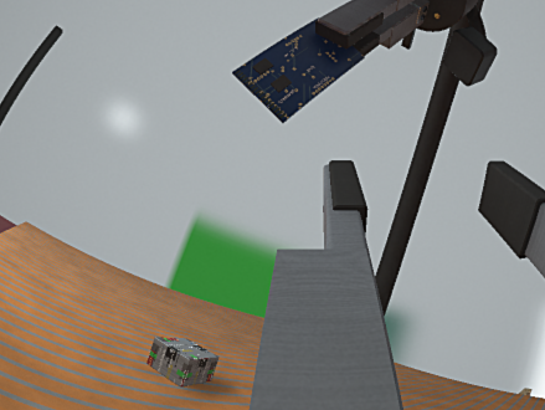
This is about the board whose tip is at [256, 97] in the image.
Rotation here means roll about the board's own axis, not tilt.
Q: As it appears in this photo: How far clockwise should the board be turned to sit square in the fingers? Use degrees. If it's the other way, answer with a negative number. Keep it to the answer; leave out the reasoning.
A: -18

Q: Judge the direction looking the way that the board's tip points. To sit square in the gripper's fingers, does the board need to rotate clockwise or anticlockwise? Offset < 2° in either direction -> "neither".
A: clockwise
